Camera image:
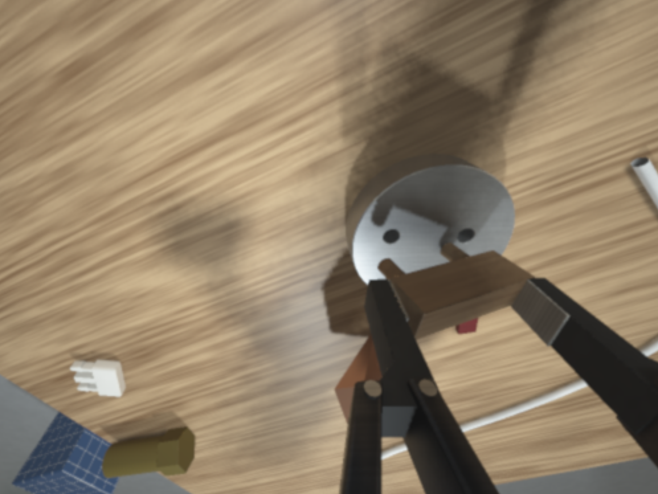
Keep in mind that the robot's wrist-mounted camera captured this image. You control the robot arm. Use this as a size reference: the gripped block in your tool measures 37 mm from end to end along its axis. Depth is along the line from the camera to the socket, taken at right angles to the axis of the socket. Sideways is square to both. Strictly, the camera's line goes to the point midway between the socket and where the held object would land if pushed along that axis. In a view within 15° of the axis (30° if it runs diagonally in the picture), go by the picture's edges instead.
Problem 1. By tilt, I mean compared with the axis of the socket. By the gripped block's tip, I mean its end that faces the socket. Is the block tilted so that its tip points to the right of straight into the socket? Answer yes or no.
no

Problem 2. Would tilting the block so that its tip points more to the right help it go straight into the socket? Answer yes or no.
yes

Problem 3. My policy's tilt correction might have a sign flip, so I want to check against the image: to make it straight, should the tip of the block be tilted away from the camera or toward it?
The tip should be tilted away from the camera.

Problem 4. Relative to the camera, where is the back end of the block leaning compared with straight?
Away from the camera

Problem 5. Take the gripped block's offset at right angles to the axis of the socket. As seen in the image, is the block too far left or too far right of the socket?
Too far left

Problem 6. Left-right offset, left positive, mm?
10.8 mm
